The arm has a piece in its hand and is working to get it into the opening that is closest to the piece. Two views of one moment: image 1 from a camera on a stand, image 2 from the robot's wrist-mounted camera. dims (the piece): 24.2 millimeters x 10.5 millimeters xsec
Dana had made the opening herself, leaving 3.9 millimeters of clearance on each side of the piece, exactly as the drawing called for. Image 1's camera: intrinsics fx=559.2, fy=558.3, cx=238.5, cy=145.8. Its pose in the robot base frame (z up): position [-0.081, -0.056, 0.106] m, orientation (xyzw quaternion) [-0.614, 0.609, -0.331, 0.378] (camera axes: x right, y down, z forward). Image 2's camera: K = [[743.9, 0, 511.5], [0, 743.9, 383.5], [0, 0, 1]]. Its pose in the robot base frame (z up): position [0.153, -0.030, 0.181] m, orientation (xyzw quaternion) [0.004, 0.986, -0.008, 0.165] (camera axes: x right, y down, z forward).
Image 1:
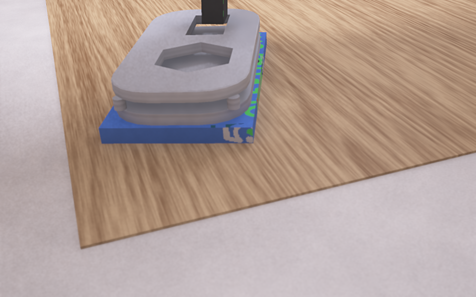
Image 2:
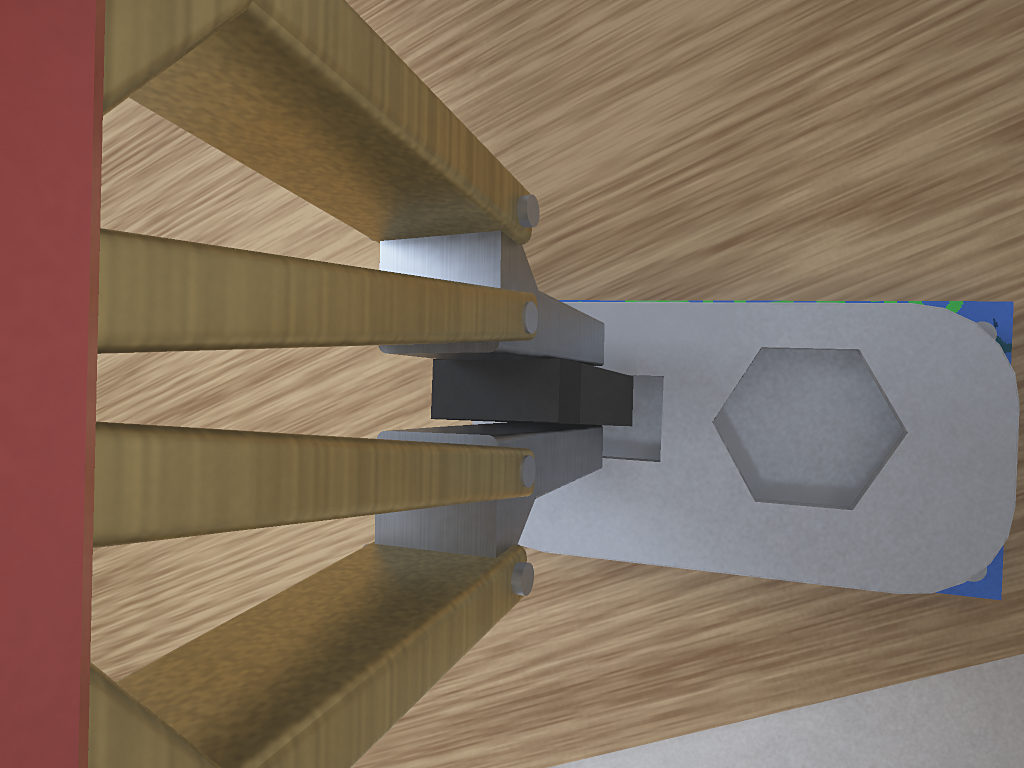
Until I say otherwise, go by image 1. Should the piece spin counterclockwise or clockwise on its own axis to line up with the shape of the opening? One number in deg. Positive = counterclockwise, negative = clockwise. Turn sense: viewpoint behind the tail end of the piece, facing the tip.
-1.7
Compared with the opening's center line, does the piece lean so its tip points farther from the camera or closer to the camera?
closer
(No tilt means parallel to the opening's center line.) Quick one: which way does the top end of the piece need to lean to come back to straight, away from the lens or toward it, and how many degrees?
Toward the lens, 6.2°
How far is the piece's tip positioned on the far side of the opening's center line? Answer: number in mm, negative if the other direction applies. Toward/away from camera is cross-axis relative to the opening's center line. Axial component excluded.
1.3
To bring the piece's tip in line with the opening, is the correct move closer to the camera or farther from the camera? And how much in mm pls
1.3 mm closer
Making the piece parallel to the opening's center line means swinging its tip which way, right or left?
right
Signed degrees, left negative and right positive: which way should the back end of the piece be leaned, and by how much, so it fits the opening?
-3.6°
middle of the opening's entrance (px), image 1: (208, 24)
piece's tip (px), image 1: (215, 19)
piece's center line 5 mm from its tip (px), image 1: (215, 9)
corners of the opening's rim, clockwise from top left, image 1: (195, 15), (230, 14), (223, 34), (185, 35)
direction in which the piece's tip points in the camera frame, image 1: [0.00, 0.92, 0.40]
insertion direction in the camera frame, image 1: [0.05, 0.87, 0.49]
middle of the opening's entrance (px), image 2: (588, 415)
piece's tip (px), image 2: (579, 400)
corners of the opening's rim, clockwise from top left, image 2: (521, 371), (663, 376), (660, 462), (517, 451)
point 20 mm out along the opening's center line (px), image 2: (564, 417)
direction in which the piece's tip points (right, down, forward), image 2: [0.43, 0.06, 0.90]
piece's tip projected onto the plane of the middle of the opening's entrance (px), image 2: (581, 400)
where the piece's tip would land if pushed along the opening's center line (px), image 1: (215, 23)
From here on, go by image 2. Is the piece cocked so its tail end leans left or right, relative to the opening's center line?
left
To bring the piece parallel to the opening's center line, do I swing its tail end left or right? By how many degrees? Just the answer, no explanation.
6.6° right
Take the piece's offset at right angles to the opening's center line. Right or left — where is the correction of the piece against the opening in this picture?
Right
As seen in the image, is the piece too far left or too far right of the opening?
Too far left
